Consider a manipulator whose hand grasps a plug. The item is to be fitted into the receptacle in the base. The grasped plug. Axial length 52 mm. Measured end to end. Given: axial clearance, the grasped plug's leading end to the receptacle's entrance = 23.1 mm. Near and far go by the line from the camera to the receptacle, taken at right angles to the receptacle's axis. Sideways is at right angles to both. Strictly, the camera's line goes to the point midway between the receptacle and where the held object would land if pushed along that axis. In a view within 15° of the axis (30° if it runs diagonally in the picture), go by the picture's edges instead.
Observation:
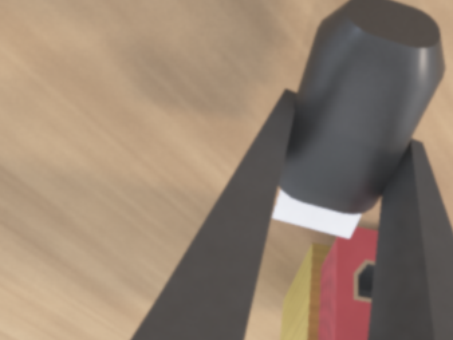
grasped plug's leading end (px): [314, 210]
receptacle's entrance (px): [390, 284]
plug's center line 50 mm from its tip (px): [389, 31]
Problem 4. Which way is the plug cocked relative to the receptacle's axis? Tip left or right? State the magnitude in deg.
right, 1°
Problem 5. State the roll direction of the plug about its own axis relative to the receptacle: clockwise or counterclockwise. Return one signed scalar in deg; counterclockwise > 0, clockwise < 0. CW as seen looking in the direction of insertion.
-6
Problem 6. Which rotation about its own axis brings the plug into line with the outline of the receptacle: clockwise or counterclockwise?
counterclockwise
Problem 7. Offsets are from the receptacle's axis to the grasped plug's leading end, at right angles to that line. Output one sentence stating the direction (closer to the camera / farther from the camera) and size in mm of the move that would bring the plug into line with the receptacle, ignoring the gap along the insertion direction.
Move it 13.4 mm farther from the camera.
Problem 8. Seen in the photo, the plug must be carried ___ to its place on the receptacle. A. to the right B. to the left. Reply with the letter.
A
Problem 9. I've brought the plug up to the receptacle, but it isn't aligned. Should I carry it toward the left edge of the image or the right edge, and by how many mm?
The right edge, 22.5 mm
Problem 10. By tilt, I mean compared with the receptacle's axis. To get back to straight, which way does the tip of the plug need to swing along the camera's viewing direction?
Toward the camera
